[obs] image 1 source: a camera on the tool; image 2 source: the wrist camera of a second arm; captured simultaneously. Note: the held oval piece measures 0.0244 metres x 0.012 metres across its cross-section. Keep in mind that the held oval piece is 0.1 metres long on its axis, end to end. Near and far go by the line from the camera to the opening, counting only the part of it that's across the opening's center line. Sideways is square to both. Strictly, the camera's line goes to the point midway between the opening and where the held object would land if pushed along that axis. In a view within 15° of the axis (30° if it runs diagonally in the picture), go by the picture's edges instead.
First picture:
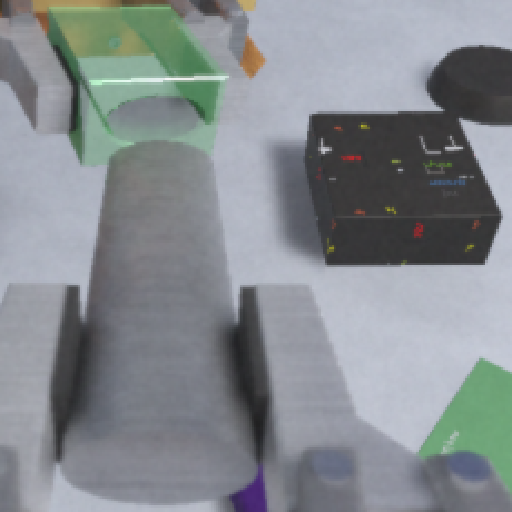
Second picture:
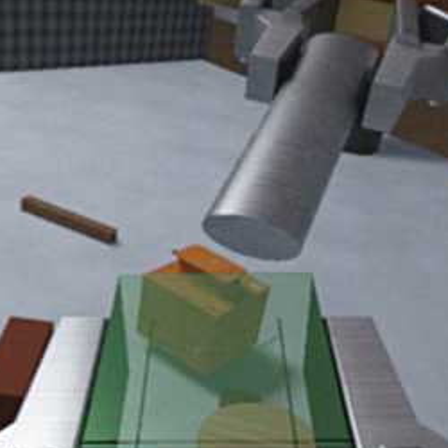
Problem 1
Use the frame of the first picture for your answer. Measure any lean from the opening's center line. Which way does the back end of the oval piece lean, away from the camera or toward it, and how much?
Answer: Toward the camera, 20 degrees.
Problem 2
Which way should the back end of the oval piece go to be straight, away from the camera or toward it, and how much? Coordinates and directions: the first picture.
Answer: Away from the camera, 20 degrees.
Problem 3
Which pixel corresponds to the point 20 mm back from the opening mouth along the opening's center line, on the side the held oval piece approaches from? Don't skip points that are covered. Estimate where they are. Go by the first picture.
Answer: [180, 164]
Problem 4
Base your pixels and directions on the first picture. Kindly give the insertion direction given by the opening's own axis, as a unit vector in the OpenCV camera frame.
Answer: [-0.32, -0.63, 0.71]
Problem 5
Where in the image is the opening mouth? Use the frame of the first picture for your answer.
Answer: [154, 122]
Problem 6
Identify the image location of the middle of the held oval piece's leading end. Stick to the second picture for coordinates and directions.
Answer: [250, 237]
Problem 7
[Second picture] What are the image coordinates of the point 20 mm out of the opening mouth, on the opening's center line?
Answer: [215, 271]
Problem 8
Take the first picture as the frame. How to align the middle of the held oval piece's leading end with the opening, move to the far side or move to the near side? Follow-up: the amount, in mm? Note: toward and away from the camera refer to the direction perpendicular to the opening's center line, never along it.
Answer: far side, 8 mm
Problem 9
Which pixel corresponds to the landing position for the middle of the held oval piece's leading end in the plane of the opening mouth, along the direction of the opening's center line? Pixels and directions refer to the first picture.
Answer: [126, 107]
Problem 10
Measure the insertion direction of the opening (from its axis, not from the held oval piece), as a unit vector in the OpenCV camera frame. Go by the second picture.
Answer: [0.00, 0.59, -0.81]
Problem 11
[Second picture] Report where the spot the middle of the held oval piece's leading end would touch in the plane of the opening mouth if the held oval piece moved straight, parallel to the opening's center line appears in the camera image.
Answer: [256, 304]
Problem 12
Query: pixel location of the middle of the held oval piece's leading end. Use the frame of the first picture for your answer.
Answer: [160, 165]
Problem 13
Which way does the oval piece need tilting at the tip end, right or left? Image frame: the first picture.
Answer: Left
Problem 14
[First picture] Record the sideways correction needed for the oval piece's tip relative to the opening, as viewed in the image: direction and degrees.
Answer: Left, 11°
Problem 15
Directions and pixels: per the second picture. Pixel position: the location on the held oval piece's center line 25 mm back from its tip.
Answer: [279, 178]
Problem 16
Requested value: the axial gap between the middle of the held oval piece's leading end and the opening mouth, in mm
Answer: 27 mm
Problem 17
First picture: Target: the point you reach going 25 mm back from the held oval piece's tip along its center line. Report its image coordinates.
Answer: [160, 211]
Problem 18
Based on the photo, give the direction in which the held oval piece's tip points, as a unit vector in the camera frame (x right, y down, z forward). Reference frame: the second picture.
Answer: [-0.34, 0.69, -0.64]
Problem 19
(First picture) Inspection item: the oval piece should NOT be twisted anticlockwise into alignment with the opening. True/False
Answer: True
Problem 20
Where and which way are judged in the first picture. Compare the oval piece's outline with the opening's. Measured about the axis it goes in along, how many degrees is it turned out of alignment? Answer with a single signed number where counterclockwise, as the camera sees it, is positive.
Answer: +5 degrees
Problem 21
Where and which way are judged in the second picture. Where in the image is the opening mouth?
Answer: [215, 323]
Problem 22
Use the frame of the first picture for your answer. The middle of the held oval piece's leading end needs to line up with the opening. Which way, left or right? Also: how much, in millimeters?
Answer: right, 4 mm
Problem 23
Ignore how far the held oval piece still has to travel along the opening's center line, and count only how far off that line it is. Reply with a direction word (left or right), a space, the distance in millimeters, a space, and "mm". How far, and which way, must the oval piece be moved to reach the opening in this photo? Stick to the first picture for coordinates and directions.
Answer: right 4 mm
